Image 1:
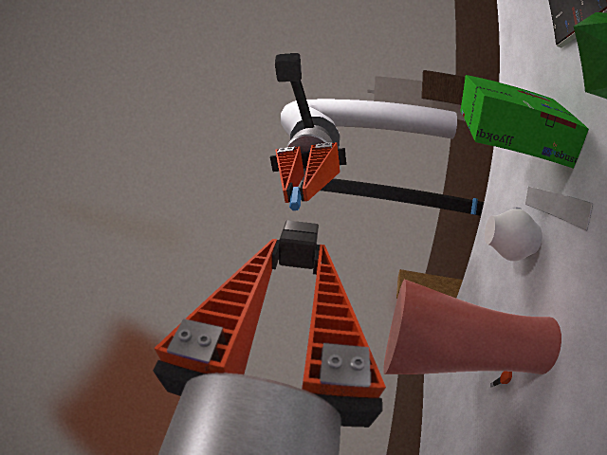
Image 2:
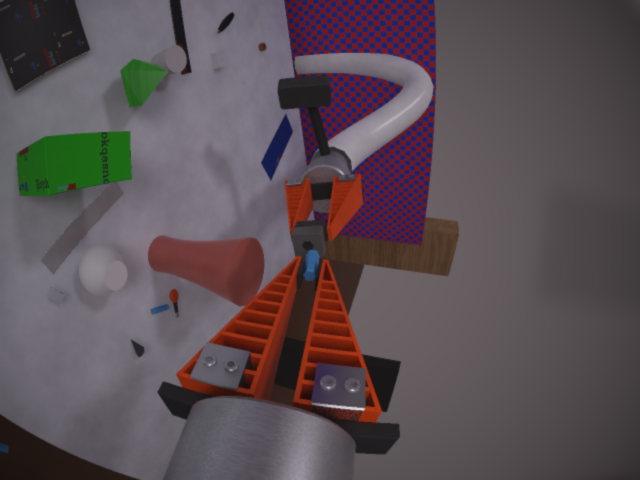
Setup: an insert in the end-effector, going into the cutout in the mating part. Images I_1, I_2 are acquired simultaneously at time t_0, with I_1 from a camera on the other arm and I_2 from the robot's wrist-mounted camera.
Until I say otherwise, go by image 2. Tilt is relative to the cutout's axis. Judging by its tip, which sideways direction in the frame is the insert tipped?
Left

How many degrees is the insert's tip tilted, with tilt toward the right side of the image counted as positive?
-3°

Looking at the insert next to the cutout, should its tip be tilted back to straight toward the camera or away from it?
Its tip should be tilted back toward the camera.

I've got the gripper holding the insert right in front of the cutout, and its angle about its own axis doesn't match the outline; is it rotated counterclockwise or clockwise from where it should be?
It's rotated 12° clockwise from where it should be.

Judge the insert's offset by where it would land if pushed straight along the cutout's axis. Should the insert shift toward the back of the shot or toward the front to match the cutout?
Toward the back

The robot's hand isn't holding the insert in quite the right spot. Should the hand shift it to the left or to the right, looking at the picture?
It should shift it to the left.

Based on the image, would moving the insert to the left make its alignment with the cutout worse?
No
